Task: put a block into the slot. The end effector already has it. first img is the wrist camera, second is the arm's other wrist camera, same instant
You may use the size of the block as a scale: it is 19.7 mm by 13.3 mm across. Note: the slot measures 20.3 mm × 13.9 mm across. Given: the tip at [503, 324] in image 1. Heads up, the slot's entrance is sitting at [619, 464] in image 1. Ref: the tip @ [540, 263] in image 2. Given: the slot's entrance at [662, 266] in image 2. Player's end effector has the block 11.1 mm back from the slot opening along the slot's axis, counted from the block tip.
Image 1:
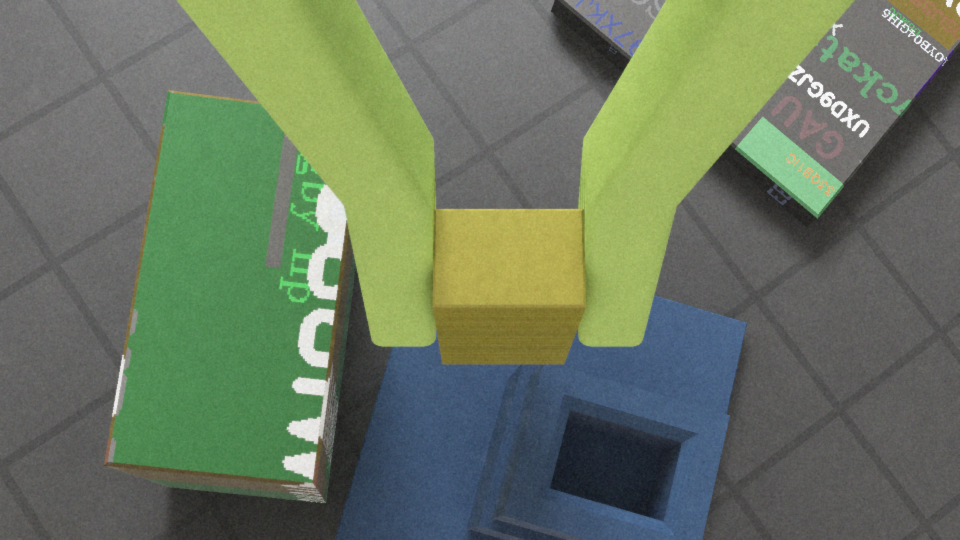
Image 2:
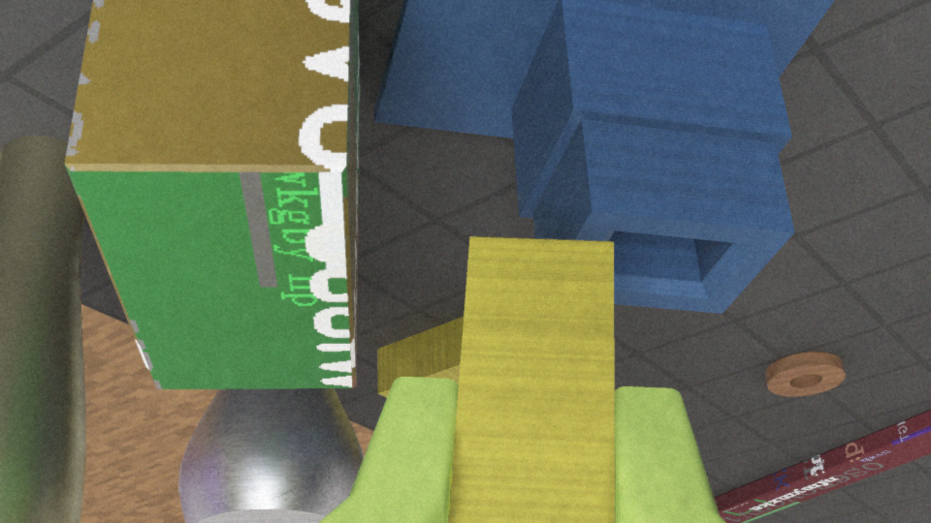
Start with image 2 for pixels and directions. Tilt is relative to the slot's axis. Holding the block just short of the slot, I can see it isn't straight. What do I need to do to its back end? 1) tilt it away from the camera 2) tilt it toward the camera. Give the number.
1

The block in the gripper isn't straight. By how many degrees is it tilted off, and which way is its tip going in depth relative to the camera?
2.2°, tip away from the camera

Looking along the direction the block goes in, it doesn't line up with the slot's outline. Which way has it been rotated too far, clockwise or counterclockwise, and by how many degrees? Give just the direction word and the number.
counterclockwise 15.5

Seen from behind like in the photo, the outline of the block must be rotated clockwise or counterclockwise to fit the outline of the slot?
clockwise
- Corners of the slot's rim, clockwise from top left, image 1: [571, 408], [685, 441], [666, 521], [551, 487]
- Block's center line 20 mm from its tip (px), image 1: [505, 296]
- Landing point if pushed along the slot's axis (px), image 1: [495, 336]

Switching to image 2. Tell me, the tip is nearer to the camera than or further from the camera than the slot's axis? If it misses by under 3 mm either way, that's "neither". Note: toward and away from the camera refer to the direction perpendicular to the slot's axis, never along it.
Nearer

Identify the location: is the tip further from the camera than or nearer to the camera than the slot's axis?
Nearer
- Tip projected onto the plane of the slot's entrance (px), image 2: [535, 198]
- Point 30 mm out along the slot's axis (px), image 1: [663, 450]

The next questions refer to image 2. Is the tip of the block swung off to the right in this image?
Yes.

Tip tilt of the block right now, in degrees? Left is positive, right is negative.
-5.5°
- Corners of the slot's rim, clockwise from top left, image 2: [618, 238], [737, 250], [702, 292], [589, 282]

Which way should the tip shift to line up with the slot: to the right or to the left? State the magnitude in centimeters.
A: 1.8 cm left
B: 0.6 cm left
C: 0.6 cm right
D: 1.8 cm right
D

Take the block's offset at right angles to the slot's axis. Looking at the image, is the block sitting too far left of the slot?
Yes
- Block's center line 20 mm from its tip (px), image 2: [535, 390]

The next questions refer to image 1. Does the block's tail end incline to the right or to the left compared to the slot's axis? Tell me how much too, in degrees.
5.8° left

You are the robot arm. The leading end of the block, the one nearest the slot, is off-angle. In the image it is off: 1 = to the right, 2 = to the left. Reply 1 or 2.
1

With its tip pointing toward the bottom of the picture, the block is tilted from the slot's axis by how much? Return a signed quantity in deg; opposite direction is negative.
1.4
